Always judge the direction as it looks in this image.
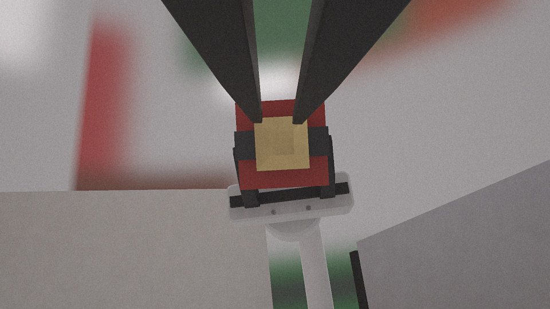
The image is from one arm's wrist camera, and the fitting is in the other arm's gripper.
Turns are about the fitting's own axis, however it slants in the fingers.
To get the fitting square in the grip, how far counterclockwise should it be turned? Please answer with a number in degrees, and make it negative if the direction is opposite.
4
